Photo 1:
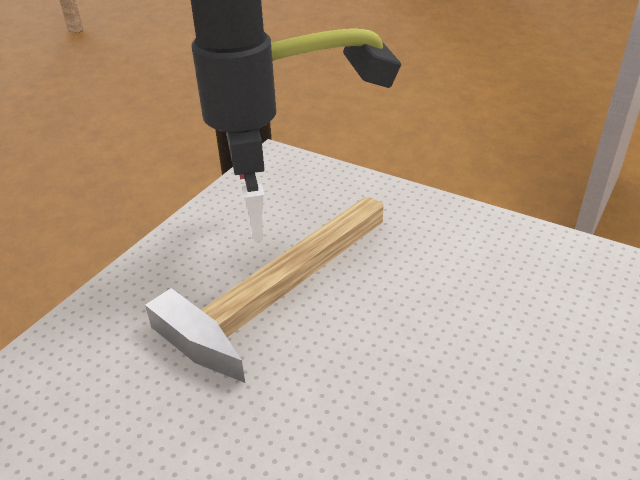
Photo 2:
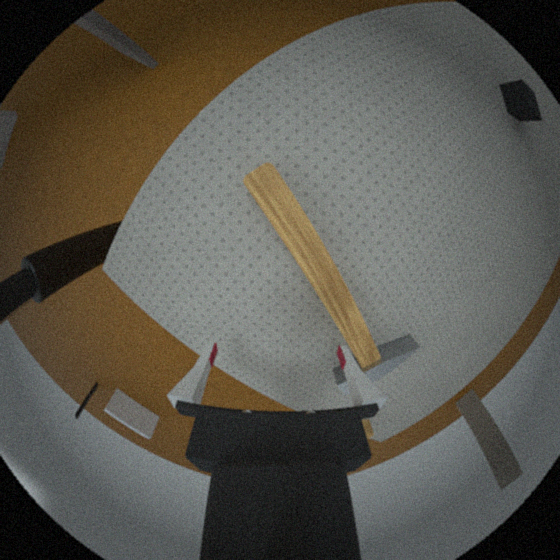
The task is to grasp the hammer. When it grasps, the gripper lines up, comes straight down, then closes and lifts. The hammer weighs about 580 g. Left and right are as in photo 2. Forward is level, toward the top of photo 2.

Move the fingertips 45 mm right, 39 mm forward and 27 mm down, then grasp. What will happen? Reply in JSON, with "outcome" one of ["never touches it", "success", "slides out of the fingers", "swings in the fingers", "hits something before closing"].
{"outcome": "never touches it"}

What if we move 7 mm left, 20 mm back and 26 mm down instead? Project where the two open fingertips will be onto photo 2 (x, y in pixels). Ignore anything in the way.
(220, 343) and (321, 346)

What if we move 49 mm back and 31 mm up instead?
(221, 410) and (334, 411)

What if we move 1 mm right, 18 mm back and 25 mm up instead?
(216, 384) and (341, 386)
